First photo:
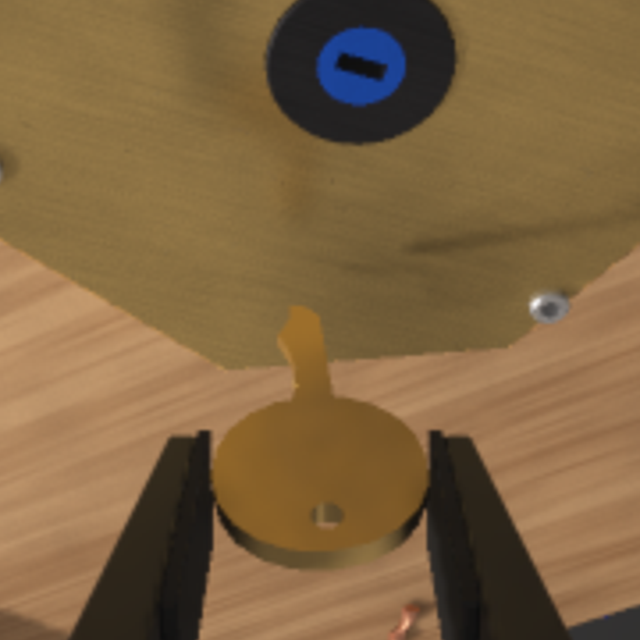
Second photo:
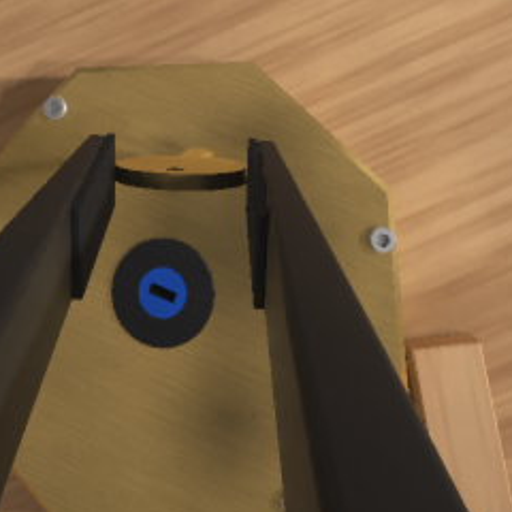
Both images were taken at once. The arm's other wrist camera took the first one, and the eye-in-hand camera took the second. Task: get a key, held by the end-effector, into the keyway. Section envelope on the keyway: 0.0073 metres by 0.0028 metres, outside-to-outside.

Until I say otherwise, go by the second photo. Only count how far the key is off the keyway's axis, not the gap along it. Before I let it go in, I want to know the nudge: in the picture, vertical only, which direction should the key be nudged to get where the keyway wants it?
Down

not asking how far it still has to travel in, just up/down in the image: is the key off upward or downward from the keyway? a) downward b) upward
b

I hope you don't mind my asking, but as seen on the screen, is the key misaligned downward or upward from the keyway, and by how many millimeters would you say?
Upward, 36.2 mm

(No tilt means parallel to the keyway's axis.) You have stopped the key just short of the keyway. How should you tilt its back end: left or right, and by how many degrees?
Right, 3°

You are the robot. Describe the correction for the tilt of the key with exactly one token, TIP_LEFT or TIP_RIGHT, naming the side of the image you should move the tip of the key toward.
TIP_LEFT

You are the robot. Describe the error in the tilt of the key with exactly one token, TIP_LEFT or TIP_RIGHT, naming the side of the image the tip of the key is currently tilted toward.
TIP_RIGHT

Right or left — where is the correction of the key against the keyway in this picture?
Left

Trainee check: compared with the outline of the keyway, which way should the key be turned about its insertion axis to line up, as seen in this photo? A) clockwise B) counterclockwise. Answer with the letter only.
A

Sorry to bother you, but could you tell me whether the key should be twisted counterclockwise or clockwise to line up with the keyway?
Clockwise

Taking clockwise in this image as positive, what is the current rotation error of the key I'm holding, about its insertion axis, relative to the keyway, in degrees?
-19°

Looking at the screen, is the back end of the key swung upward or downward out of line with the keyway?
downward

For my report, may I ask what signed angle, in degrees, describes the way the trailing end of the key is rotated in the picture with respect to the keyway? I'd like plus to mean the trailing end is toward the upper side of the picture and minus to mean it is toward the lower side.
-6°
